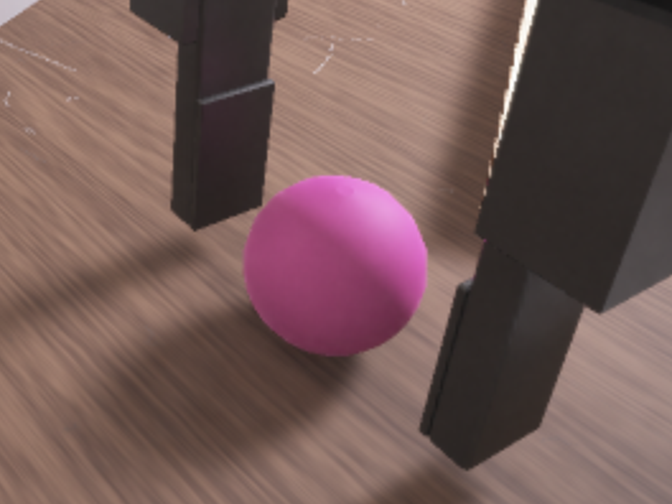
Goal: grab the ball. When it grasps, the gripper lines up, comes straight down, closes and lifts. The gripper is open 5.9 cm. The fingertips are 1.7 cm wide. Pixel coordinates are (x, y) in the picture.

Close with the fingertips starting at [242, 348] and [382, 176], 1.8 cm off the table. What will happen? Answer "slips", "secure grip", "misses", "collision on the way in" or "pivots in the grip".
secure grip
